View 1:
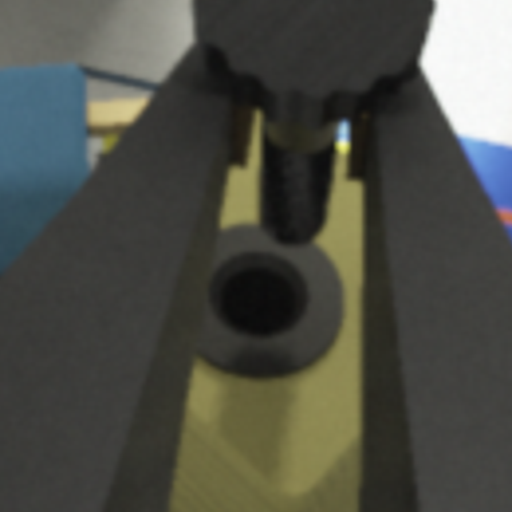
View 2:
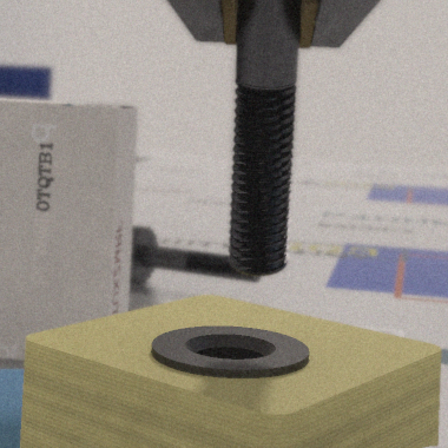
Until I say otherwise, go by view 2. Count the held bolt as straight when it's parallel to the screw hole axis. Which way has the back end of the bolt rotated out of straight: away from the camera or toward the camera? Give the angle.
Toward the camera, 18°
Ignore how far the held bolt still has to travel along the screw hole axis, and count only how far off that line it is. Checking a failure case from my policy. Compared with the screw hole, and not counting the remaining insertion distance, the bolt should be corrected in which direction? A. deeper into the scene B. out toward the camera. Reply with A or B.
B
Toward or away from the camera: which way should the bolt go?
Toward the camera
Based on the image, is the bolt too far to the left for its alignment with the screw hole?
No
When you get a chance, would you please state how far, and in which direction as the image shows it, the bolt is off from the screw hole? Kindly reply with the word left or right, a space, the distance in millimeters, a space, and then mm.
right 3.8 mm
